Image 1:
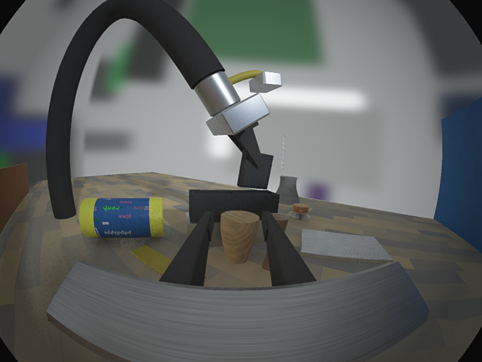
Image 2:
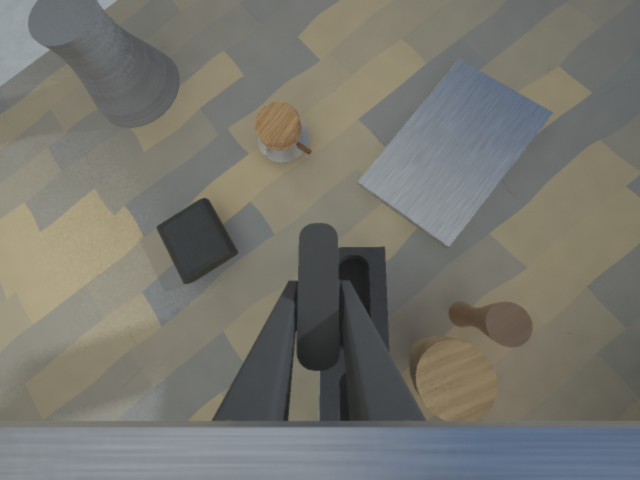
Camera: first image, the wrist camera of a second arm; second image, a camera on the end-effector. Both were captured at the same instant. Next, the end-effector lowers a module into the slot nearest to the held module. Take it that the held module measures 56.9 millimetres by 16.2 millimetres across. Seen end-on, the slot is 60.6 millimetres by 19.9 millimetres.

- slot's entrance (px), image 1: (255, 192)
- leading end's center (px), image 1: (252, 187)
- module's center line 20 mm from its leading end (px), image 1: (254, 176)
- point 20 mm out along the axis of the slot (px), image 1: (256, 180)
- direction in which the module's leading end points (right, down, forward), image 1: [-0.17, 0.97, 0.19]
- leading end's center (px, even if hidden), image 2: (320, 299)
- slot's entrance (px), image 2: (354, 303)
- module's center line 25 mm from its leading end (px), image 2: (320, 297)
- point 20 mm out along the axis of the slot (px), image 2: (355, 305)
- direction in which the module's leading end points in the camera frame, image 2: [0.02, 0.26, 0.97]
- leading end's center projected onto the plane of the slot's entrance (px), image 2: (321, 299)
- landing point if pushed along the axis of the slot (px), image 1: (252, 190)
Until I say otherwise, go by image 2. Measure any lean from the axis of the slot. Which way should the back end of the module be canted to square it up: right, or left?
It should be canted left.
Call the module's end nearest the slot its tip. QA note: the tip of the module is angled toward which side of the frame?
Left
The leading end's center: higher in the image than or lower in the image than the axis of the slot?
higher
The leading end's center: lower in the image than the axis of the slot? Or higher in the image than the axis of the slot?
higher
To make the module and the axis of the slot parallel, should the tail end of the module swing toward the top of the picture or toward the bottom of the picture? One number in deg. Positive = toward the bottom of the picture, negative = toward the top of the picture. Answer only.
5
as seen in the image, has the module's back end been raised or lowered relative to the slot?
it's been raised.
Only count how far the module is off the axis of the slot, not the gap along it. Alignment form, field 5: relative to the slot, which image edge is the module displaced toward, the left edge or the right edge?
Left edge
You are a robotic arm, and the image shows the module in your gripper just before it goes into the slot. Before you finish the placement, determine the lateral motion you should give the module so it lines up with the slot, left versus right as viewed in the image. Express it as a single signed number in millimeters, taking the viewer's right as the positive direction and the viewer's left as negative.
+20 mm
